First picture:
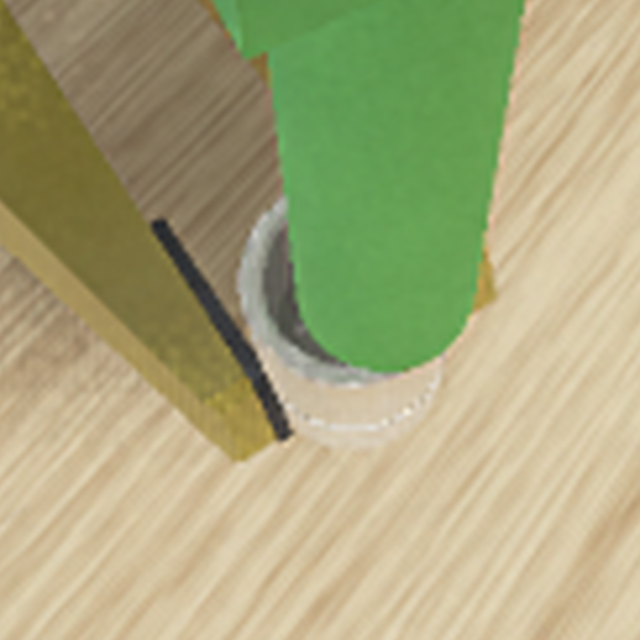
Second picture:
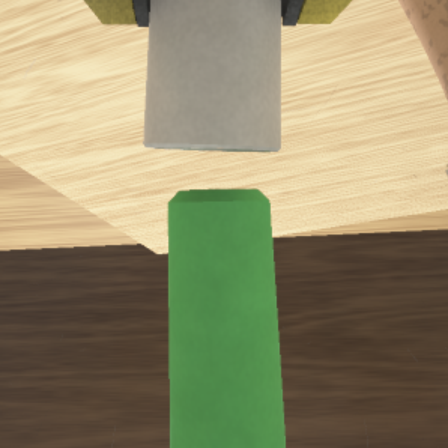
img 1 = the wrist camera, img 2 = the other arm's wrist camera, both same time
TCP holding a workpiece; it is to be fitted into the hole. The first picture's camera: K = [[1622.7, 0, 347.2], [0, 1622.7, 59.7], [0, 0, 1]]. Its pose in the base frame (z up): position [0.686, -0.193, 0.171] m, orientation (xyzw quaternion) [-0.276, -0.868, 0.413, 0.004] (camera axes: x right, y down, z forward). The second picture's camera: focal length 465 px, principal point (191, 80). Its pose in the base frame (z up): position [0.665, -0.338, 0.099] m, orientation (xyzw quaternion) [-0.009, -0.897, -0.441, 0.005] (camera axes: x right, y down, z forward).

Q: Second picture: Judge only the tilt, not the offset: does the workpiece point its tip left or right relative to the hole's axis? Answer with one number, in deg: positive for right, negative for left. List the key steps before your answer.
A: Tip at (218, 189)
30 mm back along its center line: (227, 434)
If it were straight, that would be at (212, 423)
The difference has a component of 14.2 px right
At about 7.8 px/mm, that's 14.2 / 7.8 = 1.8 mm
Its rear end leans asin(1.8 / 30) = 3° that way, so its tip points left
So: -3
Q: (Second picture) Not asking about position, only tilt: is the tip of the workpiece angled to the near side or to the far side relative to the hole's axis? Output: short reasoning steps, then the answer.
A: Tip at (218, 189)
30 mm back along its center line: (227, 434)
If it were straight, that would be at (212, 423)
The difference has a component of 10.9 px to the near side
At about 4.41 px/mm, that's 10.9 / 4.41 = 2.5 mm
Its rear end leans asin(2.5 / 30) = 5° that way, so its tip points to the far side
So: far side
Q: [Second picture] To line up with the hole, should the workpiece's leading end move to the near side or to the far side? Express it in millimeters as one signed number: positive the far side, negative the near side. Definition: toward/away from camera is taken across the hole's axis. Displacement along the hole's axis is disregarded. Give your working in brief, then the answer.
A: The second picture: tip at (218, 189), hole at (211, 149)
The first picture: tip at (385, 291), hole at (348, 277)
Let g be the gap along the axis, d the offset away from the second picture's camera, and s the offset to the right in the second picture
s ≈ 1.1 mm
In the second picture it looks 5.6 mm out along the axis: 1.0 g + 0.02 d = 5.6
In the first picture it looks -1.3 mm out along the axis: 0.25 g - 0.83 d + 0.5 s = -1.3
Solving: g = 5.5 mm, d = 3.9 mm
So: -3.9
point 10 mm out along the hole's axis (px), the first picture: (346, 246)
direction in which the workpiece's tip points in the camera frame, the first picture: [0.01, 0.46, 0.89]
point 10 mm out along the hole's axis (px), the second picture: (209, 226)
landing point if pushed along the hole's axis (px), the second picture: (219, 150)
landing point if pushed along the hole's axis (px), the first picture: (385, 307)
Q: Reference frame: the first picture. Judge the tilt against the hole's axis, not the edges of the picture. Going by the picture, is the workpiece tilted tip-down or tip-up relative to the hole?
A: tip-down
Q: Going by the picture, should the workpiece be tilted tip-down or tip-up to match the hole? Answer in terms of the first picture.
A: tip-up
